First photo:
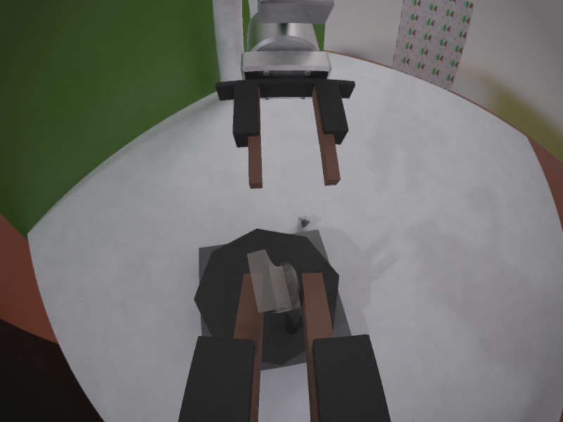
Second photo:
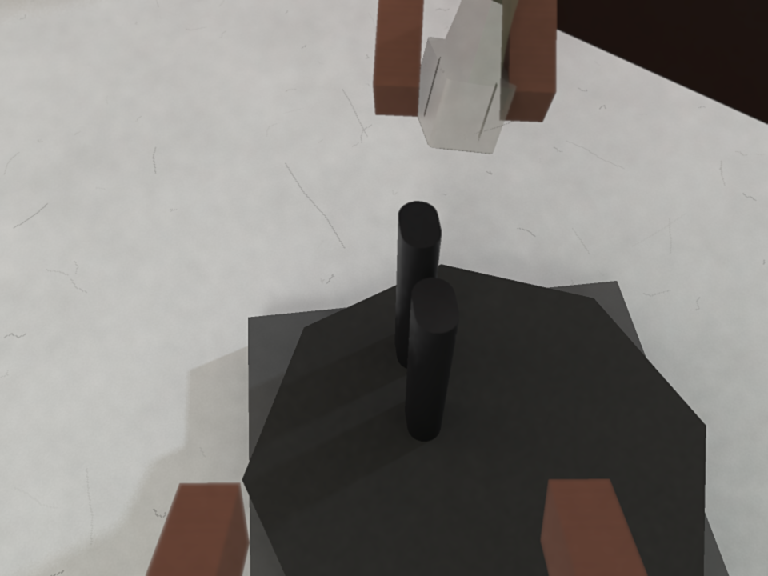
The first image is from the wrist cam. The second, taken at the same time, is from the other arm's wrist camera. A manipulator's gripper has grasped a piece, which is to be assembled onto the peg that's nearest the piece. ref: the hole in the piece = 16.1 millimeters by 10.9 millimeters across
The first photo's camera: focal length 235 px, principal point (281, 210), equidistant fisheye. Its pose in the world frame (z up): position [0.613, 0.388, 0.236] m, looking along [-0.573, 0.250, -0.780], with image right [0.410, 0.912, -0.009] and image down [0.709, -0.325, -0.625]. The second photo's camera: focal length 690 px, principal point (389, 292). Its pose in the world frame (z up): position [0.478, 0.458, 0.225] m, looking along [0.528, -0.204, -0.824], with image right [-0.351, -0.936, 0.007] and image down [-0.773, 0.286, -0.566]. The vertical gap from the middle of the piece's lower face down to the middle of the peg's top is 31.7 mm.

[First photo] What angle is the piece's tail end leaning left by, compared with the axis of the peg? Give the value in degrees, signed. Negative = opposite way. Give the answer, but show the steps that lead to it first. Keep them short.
Leading end at (286, 291)
30 mm back along its center line: (271, 285)
If it were straight, that would be at (286, 266)
The difference has a component of 12.8 px left
At about 2.65 px/mm, that's 12.8 / 2.65 = 4.8 mm
Its tail end leans asin(4.8 / 30) = 9° that way, so its leading end points right
Final answer: 9
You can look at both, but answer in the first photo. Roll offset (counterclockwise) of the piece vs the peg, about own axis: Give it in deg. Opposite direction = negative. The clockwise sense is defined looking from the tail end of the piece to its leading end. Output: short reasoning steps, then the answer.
Across its leading end, its midline runs from (281, 272) to (290, 310)
Matched to the peg, that would run from (282, 272) to (290, 310)
So it's rolled about 1° counterclockwise
Final answer: 1
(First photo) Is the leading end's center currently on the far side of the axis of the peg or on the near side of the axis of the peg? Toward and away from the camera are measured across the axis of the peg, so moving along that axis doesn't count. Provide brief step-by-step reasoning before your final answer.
The first photo: leading end at (286, 291), peg at (294, 307)
The second photo: leading end at (451, 127), peg at (419, 223)
Let g be the gap along the axis, d the offset away from the first photo's camera, and s the offset to the right in the first photo
s ≈ -5.3 mm
In the first photo it looks 7.2 mm out along the axis: 0.27 g + 0.96 d + 0.06 s = 7.2
In the second photo it looks 20.8 mm out along the axis: 0.65 g - 0.76 d + 0.07 s = 20.8
Solving: g = 31.4 mm, d = -1.0 mm
Final answer: near side
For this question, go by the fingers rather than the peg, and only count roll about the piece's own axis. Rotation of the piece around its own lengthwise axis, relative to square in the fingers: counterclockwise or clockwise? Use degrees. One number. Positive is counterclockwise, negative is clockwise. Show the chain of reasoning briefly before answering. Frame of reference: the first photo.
Across its leading end, its midline runs from (281, 272) to (290, 310)
Square in the fingers, that would run from (285, 272) to (286, 310)
So it's rolled about 12° counterclockwise
Final answer: 12
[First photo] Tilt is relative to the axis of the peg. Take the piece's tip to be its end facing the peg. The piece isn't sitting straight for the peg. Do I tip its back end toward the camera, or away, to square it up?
Away
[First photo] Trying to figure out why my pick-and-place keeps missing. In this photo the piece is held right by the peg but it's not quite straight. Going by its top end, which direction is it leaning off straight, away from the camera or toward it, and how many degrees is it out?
Toward the camera, 15°
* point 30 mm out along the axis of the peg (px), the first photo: (296, 291)
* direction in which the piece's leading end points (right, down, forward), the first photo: [0.20, 0.40, 0.89]
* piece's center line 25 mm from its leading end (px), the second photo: (486, 10)
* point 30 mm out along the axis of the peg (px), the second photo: (425, 133)
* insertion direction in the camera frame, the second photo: [-0.01, 0.57, 0.82]
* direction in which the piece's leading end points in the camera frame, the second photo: [-0.21, 0.73, 0.65]
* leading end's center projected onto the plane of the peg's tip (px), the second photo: (440, 223)
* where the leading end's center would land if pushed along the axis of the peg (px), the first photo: (285, 307)
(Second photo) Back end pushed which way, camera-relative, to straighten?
Toward the camera.
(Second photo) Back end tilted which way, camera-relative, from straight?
Away from the camera.
